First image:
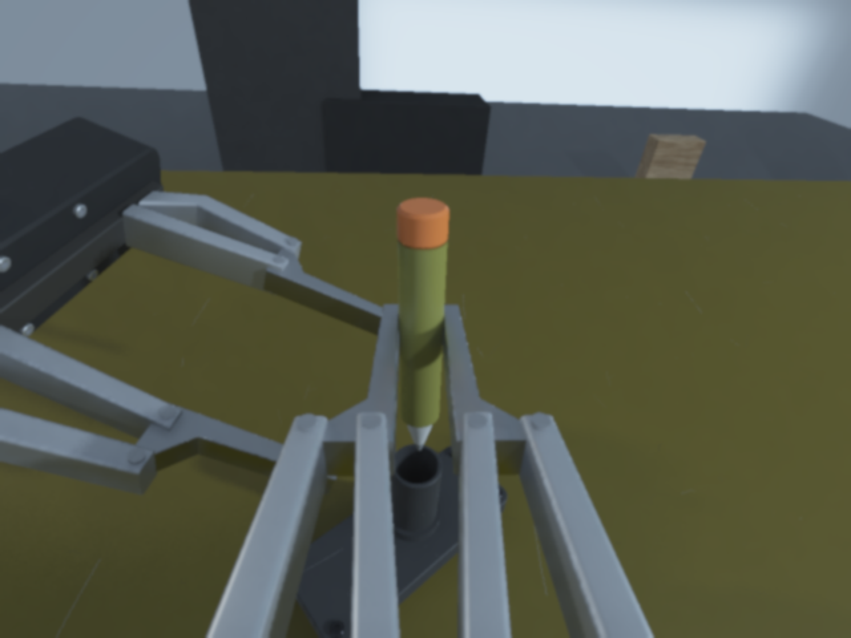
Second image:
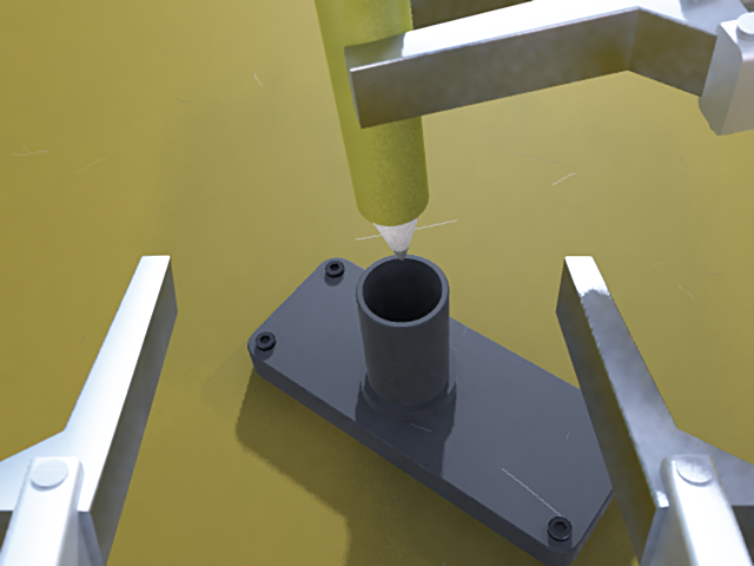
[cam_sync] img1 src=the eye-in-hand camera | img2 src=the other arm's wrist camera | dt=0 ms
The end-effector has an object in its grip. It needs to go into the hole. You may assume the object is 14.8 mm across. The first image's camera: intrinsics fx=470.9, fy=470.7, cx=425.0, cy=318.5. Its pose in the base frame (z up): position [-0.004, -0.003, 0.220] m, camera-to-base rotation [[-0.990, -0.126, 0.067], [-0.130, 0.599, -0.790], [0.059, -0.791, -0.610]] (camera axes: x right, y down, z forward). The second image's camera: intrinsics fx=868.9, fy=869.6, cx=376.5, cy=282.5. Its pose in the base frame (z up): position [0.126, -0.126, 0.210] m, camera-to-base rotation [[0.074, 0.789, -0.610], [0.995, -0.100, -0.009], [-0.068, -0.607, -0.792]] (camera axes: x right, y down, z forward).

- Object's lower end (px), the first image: [419, 449]
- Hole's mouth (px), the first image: [416, 464]
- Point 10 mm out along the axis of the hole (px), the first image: [417, 449]
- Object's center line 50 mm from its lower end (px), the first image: [420, 352]
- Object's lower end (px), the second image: [401, 257]
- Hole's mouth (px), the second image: [402, 289]
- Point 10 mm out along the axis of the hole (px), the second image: [400, 262]
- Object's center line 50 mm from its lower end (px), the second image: [375, 88]
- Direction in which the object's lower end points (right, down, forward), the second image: [0.11, 0.56, 0.82]
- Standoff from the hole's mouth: 11.0 mm
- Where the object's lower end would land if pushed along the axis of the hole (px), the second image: [403, 287]
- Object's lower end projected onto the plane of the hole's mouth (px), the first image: [417, 465]
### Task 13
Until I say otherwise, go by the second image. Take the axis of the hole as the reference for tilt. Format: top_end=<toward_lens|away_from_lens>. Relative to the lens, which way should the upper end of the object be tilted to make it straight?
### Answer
top_end=away_from_lens
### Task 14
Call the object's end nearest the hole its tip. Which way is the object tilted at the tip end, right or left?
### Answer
Right
